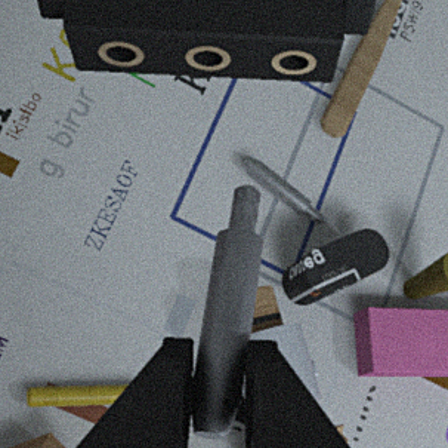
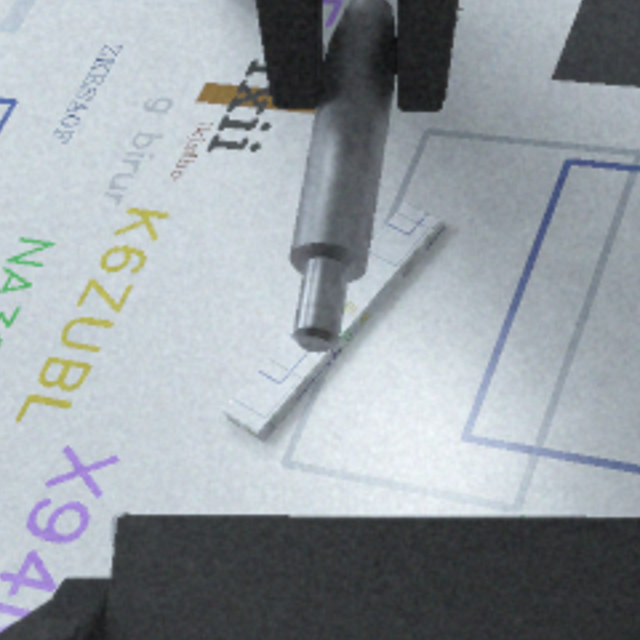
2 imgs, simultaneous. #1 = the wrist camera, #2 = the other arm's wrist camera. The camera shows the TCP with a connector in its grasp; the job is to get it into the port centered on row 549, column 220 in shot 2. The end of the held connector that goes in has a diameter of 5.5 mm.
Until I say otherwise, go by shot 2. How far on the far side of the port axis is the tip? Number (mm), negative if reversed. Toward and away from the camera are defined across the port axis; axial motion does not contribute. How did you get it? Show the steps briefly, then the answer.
Shot 2: tip at x=314, y=344, port at x=220, y=549
Shot 1: tip at x=247, y=189, port at x=293, y=62
Let g be the gap along the axis, d the offset away from shot 2's camera, and s the offset to the right in shot 2
s ≈ 9.0 mm
In shot 2 it looks 24.2 mm out along the axis: 0.9 g - 0.43 d + 0.01 s = 24.2
In shot 1 it looks 24.6 mm out along the axis: 0.86 g + 0.51 d + 0.01 s = 24.6
Solving: g = 27.6 mm, d = 1.6 mm
Answer: 1.6

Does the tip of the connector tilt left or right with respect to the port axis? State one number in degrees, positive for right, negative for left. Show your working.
Tip at x=314, y=344
30 mm back along its center line: x=349, y=133
If it were straight, that would be at x=323, y=146
The difference has a component of 25.1 px right
At about 8.02 px/mm, that's 25.1 / 8.02 = 3.1 mm
Its back end leans asin(3.1 / 30) = 6° that way, so its tip points left
Answer: -6

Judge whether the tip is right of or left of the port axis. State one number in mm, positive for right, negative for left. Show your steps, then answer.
Tip at x=314, y=344, port at x=220, y=549
Gap along the axis ≈ 27.5 mm
Pushed straight in, it lands at x=305, y=560
Its miss has a component of 85.8 px right
Scale that way ≈ 9.57 px/mm
Offset = 85.8 / 9.57 = 9.0 mm
Answer: 9.0

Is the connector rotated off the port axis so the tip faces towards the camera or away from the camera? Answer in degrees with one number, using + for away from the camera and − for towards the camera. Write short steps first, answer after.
Tip at x=314, y=344
30 mm back along its center line: x=349, y=133
If it were straight, that would be at x=323, y=146
The difference has a component of 17.1 px towards the camera
At about 5.31 px/mm, that's 17.1 / 5.31 = 3.2 mm
Its back end leans asin(3.2 / 30) = 6° that way, so its tip points away from the camera
Answer: 6
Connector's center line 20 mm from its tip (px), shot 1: x=233, y=281
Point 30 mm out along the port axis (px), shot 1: x=292, y=197
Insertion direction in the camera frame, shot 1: [0.02, -0.96, 0.29]
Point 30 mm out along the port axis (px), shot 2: x=237, y=312
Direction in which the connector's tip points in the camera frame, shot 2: [-0.09, 0.90, -0.43]
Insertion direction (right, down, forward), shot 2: [0.02, 0.86, -0.51]
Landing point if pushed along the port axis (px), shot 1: x=251, y=67

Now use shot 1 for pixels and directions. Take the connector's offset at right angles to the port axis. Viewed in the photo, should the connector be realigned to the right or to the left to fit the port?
Right

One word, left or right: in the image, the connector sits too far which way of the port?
left

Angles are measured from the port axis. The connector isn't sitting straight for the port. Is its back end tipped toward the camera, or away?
Toward
